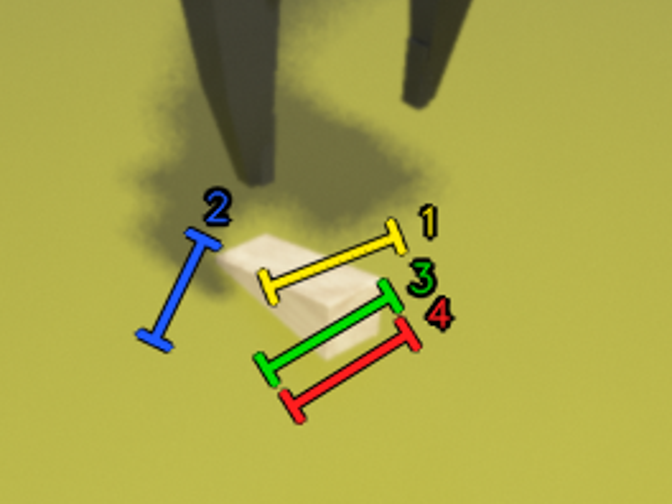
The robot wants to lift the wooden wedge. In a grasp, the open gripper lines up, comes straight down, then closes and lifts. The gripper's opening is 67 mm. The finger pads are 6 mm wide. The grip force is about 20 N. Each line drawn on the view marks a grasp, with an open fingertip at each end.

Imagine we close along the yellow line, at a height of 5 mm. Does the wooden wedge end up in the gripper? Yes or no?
No
